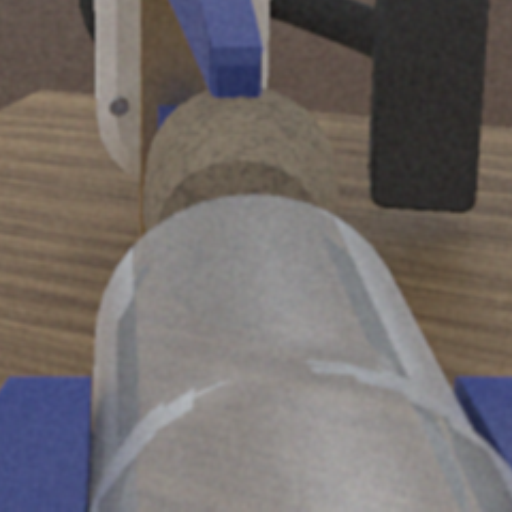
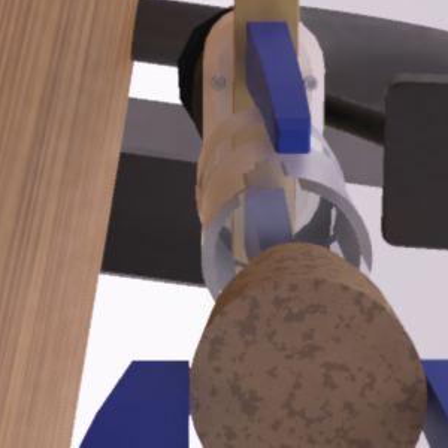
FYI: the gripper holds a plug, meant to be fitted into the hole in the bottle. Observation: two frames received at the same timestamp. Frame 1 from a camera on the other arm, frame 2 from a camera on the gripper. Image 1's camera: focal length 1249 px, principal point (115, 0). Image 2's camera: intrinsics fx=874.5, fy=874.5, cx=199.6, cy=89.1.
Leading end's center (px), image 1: (240, 245)
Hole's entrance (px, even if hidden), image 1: (250, 341)
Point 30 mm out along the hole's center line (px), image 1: (226, 238)
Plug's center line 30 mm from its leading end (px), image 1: (240, 185)
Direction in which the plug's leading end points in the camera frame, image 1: [-0.10, 0.12, -0.99]
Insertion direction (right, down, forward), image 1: [0.00, 0.19, -0.98]
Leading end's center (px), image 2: (298, 311)
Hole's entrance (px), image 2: (286, 259)
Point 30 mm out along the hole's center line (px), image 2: (302, 324)
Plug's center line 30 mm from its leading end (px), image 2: (304, 382)
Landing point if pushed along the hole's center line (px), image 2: (283, 251)
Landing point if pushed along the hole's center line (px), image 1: (266, 346)
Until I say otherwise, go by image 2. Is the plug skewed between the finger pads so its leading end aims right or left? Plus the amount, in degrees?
Right, 5 deg
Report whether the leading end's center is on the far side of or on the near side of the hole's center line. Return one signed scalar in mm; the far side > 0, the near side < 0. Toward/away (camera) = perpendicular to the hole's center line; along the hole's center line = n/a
-2.0
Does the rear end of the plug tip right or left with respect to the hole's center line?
Left
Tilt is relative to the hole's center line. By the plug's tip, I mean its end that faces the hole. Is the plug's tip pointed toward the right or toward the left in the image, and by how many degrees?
Toward the right, 3°
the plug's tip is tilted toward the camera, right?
no
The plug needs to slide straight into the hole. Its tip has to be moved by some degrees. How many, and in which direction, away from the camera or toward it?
7 degrees, toward the camera.
